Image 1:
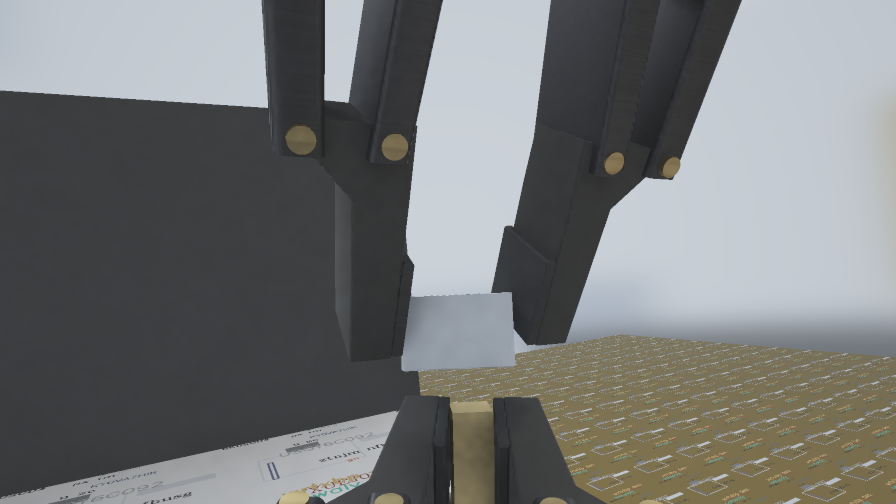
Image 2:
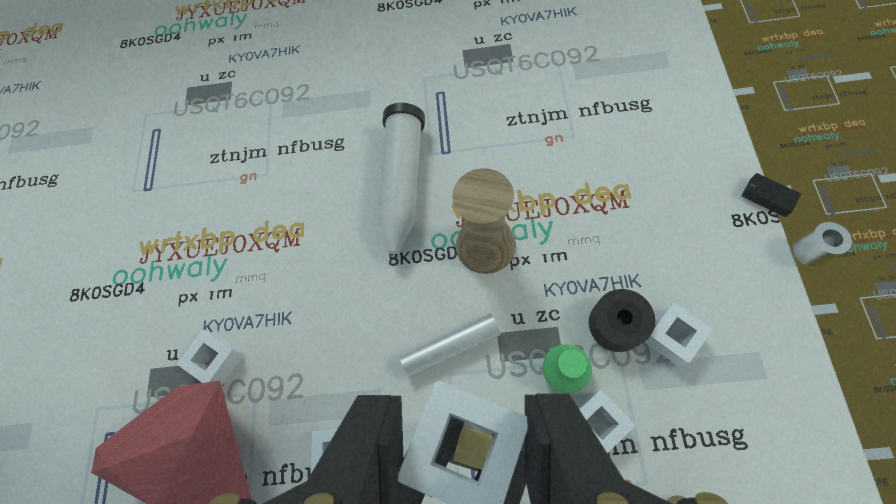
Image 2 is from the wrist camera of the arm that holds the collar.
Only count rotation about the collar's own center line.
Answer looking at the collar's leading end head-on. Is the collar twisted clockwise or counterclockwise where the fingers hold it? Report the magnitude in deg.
counterclockwise, 22°
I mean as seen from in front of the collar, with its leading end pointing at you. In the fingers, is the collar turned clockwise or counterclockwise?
counterclockwise
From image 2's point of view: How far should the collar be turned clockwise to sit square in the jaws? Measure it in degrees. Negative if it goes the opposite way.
-22
